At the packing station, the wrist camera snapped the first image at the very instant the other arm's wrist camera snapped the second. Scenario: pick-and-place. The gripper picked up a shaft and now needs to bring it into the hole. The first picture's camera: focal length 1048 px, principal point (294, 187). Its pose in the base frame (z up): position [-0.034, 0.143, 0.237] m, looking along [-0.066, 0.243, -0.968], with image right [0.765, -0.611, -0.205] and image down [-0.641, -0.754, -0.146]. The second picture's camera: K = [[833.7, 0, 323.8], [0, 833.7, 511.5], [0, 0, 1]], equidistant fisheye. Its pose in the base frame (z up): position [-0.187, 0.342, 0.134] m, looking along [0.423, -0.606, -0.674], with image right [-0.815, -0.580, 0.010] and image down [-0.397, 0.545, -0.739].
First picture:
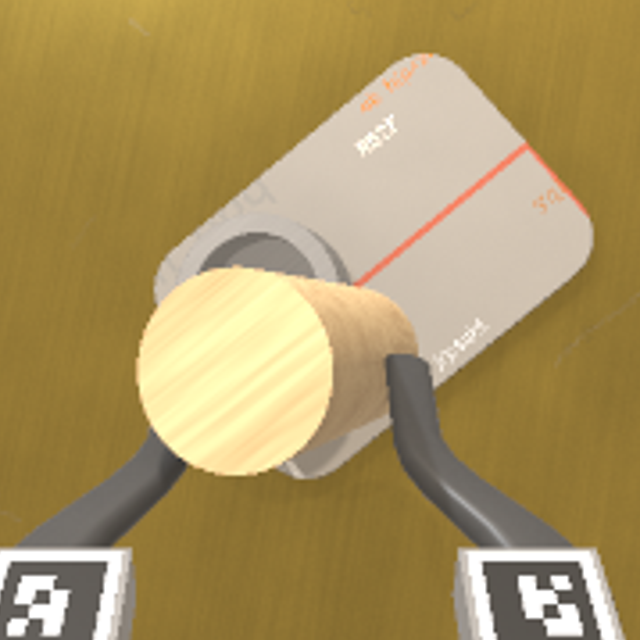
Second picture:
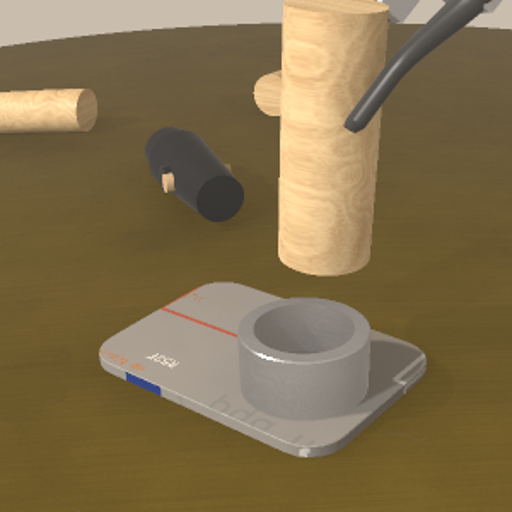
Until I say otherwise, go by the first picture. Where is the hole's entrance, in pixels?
(255, 297)
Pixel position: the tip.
(351, 354)
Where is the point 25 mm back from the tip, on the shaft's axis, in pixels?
(321, 358)
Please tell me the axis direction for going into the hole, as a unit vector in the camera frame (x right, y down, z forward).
[0.21, 0.15, 0.97]
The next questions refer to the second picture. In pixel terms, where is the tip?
(324, 253)
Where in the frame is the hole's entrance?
(304, 327)
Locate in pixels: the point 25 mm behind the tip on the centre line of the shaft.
(327, 174)
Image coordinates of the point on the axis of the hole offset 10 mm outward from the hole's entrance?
(303, 294)
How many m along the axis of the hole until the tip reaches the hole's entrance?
0.0107 m
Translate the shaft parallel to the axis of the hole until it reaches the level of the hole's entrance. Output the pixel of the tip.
(323, 286)
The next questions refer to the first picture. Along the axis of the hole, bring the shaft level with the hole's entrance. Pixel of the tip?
(359, 354)
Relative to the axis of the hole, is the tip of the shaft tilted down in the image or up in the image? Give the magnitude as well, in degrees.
1° up
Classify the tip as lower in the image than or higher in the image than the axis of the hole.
lower
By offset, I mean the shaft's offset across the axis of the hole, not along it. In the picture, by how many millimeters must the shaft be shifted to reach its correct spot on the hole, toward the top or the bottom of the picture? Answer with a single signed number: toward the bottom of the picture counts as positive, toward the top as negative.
-11.8 mm
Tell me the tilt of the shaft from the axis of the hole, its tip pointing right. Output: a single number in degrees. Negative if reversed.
3
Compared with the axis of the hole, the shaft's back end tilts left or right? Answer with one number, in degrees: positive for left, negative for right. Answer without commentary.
3
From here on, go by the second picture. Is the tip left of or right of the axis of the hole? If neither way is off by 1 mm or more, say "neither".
right
